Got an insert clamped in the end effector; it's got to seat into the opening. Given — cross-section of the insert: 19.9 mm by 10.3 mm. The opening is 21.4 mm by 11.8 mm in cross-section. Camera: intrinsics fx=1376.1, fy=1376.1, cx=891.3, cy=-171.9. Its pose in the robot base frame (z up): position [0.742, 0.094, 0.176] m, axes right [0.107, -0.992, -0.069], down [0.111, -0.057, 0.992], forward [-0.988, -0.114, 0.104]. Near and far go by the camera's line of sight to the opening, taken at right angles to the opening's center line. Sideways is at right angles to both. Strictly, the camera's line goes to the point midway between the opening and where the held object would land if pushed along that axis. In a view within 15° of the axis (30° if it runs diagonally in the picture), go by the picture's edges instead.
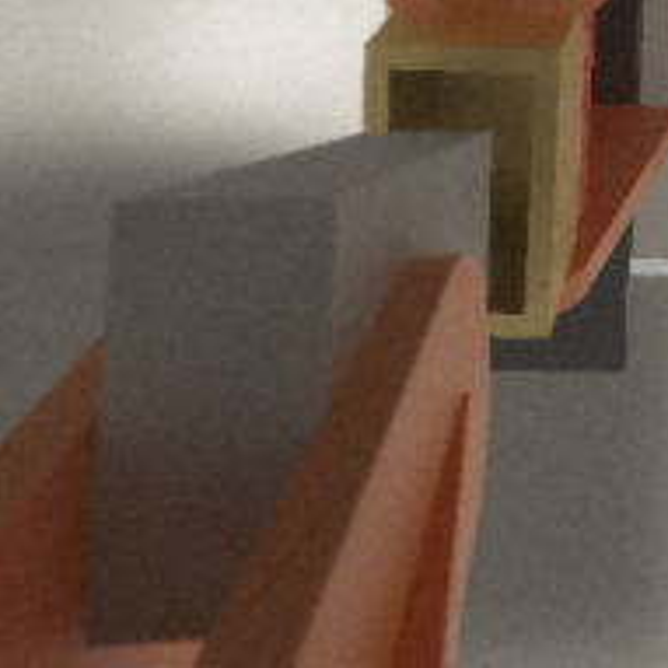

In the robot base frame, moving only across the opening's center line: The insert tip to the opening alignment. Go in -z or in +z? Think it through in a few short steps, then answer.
Move right ≈ 0.2 mm, along [-0.01, -0.92, 0.40]
Move away from the camera ≈ -2.4 mm, along [-0.03, 0.40, 0.92]
z: 0.2 × 0.4 + -2.4 × 0.92 = -2.1 mm
Answer: -z
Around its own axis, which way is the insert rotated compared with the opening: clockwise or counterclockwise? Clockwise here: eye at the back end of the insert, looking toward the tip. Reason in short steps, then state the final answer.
Across its tip, its midline runs from [416, 393] to [425, 131]
Matched to the opening, that would run from [409, 393] to [432, 131]
So it's rolled about 3° counterclockwise
Answer: Counterclockwise
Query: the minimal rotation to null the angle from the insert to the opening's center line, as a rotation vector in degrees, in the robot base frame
[0, -16, 0]
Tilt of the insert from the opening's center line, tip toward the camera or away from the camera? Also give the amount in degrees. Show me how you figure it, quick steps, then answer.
Tip at [420, 260]
30 mm back along its center line: [304, 347]
If it were straight, that would be at [299, 497]
The difference has a component of 127.9 px toward the camera
At about 16.65 px/mm, that's 127.9 / 16.65 = 7.7 mm
Its back end leans asin(7.7 / 30) = 15° that way, so its tip points away from the camera
Answer: Away, 15°
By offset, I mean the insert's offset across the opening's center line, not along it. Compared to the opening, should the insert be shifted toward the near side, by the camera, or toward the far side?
Toward the near side, 2.4 mm.
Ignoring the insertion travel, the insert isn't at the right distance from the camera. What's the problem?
It's too far from the camera.
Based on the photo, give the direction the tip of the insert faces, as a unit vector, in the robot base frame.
[-0.97, -0.01, 0.25]
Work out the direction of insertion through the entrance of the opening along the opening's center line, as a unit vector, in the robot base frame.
[-1.00, 0.00, -0.03]
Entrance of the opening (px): [458, 193]
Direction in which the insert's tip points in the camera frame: [-0.11, 0.14, 0.98]
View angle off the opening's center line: 25°
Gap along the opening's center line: 8.1 mm
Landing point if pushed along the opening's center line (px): [443, 217]
